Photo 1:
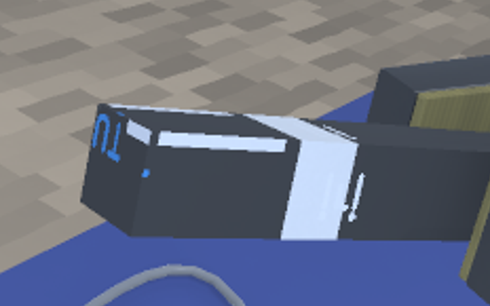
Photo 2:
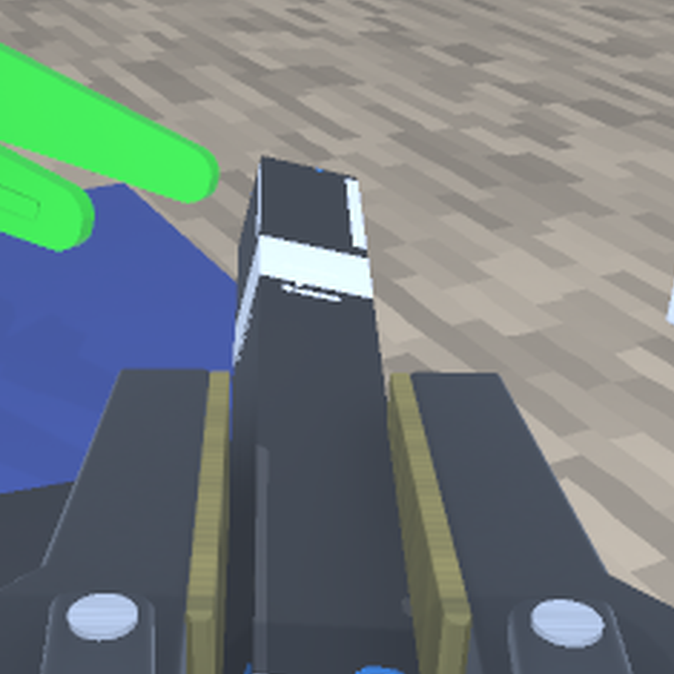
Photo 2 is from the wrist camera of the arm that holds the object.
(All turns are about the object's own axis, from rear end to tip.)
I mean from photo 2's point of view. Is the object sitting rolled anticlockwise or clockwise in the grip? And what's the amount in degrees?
13 deg clockwise
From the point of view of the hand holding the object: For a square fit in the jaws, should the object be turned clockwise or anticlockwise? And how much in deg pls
13 deg anticlockwise
